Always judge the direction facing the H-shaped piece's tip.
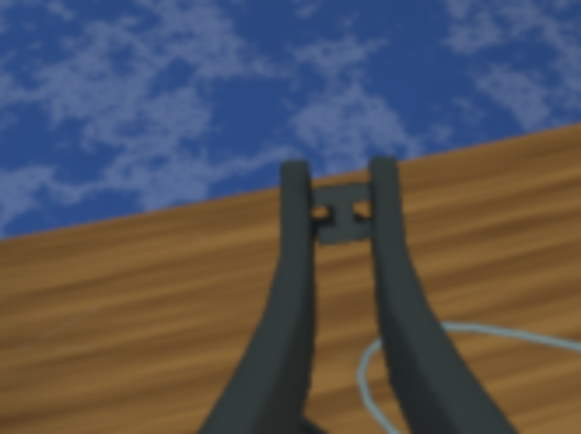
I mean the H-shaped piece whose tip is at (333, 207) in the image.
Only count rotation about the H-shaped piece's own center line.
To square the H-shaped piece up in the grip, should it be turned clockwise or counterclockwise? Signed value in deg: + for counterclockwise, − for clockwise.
5
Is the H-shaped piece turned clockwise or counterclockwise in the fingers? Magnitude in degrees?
5° clockwise
